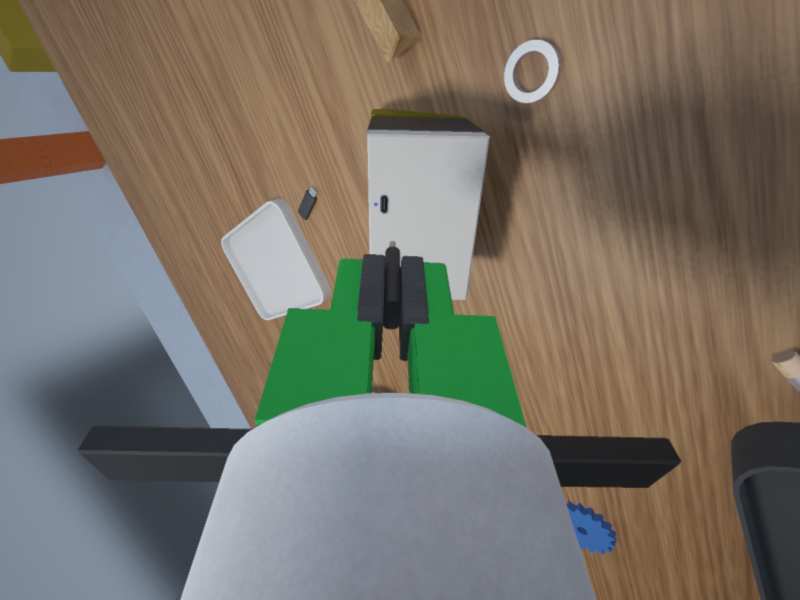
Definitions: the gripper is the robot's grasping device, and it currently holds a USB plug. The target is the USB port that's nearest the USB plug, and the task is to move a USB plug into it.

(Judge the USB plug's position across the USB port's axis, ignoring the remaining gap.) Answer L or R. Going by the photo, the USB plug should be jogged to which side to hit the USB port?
L

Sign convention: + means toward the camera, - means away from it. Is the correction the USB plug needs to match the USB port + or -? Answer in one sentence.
The correction is -.

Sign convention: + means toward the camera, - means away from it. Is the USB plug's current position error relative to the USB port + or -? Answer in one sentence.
The error is +.

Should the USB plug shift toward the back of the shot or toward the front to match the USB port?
Toward the back

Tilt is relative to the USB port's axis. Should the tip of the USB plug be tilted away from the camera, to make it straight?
Yes

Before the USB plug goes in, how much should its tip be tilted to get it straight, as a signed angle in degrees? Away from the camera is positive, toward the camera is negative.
+10°

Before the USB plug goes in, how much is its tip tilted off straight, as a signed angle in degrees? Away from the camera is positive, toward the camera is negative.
-10°
